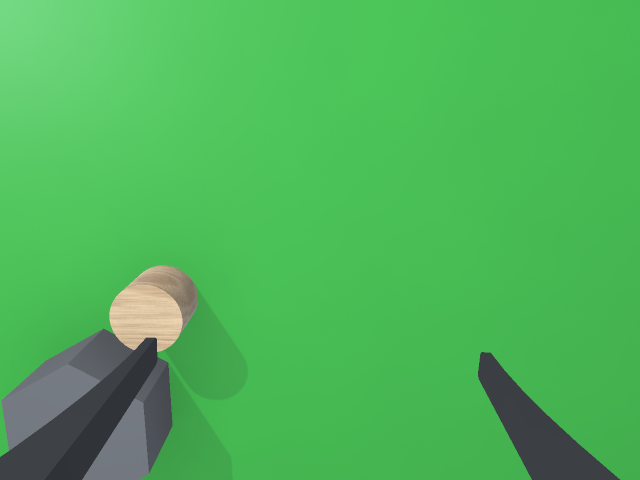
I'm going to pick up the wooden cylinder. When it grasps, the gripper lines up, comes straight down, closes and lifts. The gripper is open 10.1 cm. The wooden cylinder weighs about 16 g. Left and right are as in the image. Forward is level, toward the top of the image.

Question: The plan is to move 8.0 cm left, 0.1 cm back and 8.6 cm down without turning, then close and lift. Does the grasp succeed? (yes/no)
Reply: no

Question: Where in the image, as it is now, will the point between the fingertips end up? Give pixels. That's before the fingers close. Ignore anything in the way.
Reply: (153, 275)

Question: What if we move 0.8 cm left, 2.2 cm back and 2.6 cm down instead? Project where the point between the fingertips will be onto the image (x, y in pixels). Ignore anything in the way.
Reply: (296, 379)

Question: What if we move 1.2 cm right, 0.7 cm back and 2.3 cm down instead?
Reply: (353, 344)
